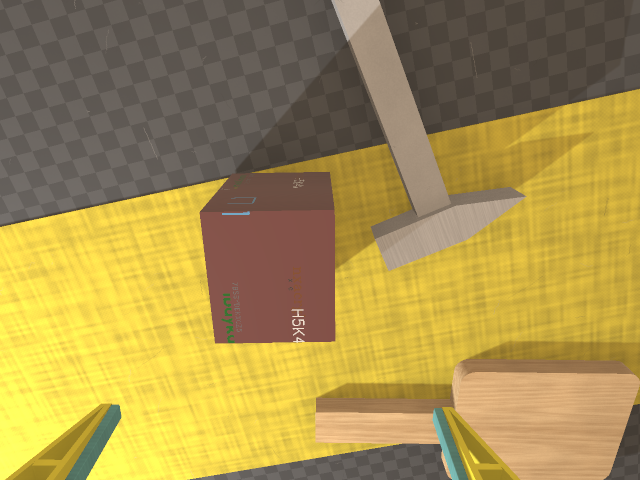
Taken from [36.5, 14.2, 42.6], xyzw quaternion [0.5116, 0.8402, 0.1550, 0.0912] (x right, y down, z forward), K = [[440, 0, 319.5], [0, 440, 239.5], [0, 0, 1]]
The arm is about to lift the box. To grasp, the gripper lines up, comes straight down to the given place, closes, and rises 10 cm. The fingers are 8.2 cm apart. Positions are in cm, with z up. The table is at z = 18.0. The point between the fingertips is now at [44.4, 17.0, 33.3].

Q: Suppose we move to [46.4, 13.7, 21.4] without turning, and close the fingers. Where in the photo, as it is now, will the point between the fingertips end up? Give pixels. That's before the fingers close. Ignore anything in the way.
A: [222, 250]

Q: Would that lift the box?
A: No.

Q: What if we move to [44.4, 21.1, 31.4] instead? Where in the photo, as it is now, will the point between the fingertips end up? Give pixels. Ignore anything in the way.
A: [396, 414]

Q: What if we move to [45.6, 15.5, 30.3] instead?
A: [227, 354]

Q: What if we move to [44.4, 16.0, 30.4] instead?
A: [257, 334]

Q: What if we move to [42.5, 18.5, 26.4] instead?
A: [344, 267]

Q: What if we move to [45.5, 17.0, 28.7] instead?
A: [275, 342]

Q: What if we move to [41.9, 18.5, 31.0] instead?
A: [364, 313]
